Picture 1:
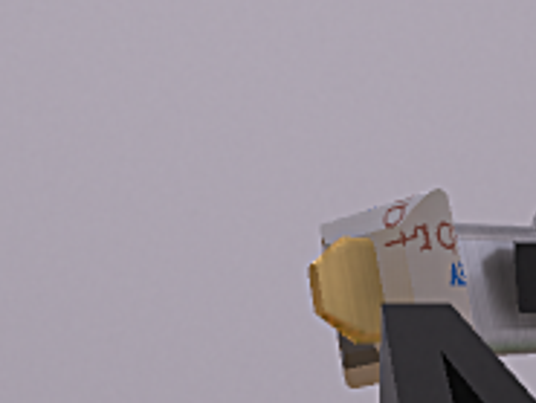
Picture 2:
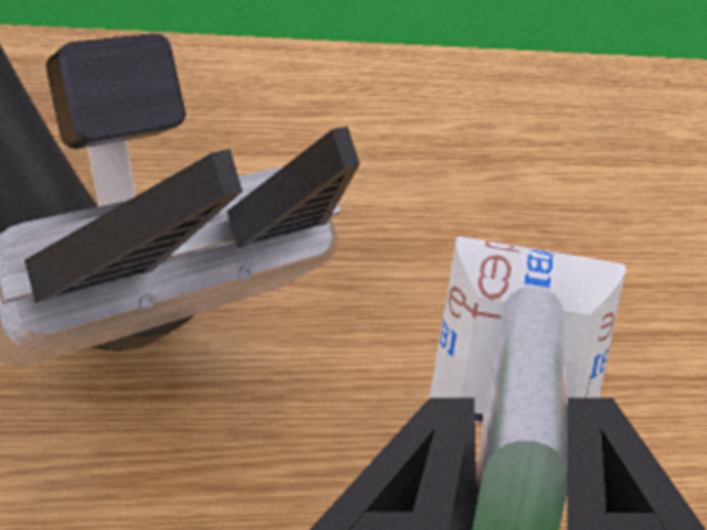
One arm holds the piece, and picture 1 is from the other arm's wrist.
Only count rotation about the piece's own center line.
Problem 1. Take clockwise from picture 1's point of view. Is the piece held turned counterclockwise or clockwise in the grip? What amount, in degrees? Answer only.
11 degrees counterclockwise
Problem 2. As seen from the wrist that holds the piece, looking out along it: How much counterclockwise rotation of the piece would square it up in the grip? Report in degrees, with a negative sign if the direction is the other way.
+11
